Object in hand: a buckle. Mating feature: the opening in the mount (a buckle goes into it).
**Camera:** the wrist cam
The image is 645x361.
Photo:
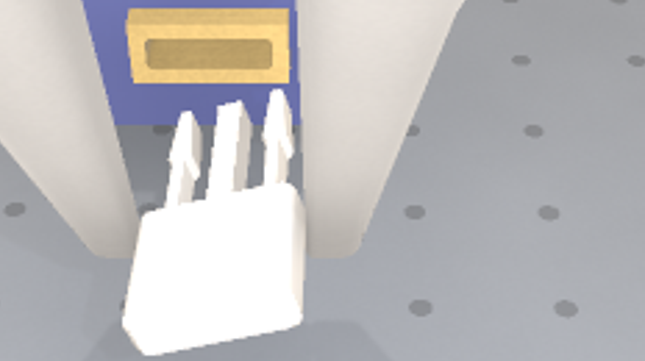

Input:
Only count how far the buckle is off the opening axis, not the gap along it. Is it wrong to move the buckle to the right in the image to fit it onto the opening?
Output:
Yes
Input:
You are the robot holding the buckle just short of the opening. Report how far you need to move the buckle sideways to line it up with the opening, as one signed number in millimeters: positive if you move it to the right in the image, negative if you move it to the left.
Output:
-4.4 mm
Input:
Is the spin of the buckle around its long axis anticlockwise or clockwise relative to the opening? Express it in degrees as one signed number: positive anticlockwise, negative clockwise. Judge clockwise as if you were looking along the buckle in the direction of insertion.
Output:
17.0
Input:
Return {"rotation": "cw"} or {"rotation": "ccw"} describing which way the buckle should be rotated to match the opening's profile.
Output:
{"rotation": "cw"}
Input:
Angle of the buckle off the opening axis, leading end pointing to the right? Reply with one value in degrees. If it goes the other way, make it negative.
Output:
0.9
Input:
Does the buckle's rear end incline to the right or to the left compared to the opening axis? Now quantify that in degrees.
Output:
0.9° left
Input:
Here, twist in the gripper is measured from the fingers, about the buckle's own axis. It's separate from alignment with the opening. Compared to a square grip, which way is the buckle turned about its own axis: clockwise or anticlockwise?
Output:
anticlockwise
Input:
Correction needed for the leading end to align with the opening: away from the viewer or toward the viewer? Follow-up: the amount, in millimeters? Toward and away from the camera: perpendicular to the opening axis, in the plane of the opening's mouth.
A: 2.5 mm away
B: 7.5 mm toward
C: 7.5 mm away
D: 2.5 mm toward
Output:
B
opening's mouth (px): (209, 54)
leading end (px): (235, 113)
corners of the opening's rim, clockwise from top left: (143, 38), (272, 38), (273, 69), (147, 69)
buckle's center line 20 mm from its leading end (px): (224, 209)
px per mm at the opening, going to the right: 7.5
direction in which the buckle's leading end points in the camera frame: [0.02, -0.68, 0.73]
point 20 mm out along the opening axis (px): (197, 146)
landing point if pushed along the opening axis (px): (236, 102)
